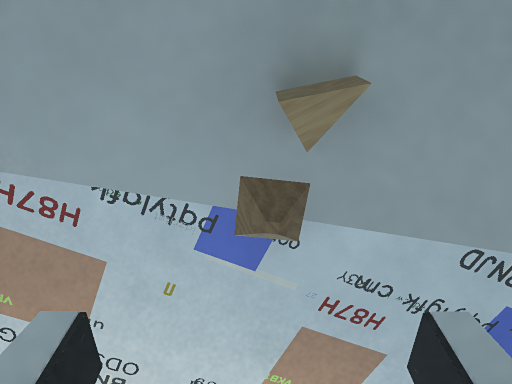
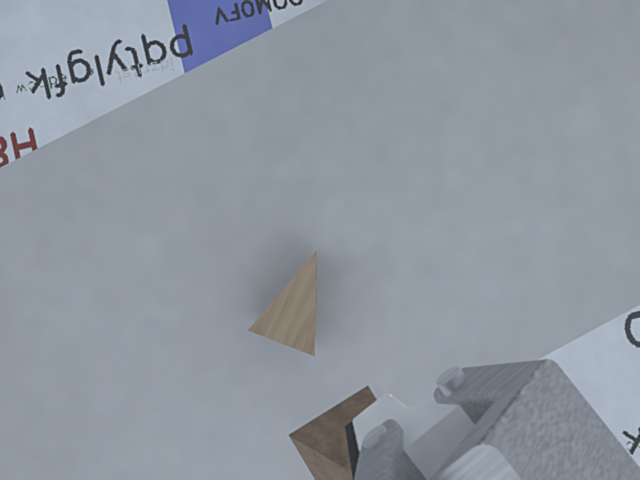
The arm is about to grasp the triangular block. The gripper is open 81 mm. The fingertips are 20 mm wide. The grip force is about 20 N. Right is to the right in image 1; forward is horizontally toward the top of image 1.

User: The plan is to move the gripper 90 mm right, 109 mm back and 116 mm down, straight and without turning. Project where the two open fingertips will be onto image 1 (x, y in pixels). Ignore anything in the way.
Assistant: [325, 310] and [440, 310]

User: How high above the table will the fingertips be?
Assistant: 35 mm

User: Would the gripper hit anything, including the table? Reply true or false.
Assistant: false
